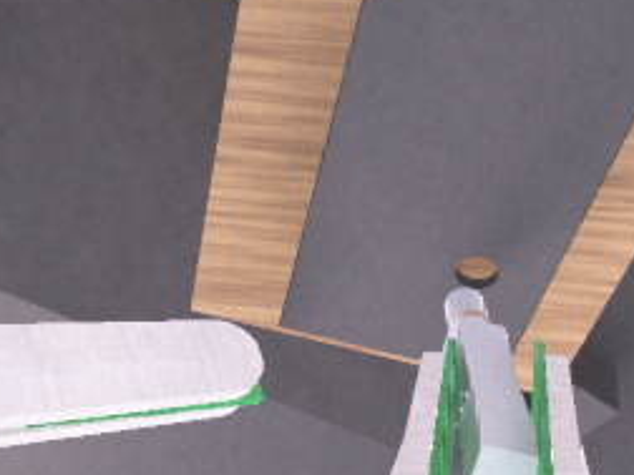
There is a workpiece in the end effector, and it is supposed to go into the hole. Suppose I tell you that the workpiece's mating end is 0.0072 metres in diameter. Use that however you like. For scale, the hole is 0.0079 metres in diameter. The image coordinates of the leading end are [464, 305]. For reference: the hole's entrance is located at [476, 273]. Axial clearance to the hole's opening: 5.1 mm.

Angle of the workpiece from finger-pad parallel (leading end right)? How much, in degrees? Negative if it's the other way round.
-8
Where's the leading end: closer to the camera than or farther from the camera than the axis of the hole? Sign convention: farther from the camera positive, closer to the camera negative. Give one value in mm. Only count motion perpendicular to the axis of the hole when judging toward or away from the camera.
3.3
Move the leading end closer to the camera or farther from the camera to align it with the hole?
Closer
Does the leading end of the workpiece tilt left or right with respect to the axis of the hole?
Left
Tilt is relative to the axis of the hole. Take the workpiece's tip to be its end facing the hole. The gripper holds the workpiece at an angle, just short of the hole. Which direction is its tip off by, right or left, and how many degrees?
Left, 7 degrees
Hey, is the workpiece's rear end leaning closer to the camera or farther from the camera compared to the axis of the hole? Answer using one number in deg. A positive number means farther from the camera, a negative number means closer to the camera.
-22
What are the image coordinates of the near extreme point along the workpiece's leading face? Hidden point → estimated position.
[464, 287]
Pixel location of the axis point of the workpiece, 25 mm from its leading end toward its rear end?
[479, 366]
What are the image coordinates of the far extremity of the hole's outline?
[475, 289]
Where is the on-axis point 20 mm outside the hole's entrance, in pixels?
[472, 353]
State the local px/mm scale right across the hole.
5.5
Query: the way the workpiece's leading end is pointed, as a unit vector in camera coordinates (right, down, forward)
[-0.12, -0.43, 0.89]
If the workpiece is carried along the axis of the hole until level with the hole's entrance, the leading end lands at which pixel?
[465, 286]
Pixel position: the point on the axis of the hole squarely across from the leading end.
[475, 292]
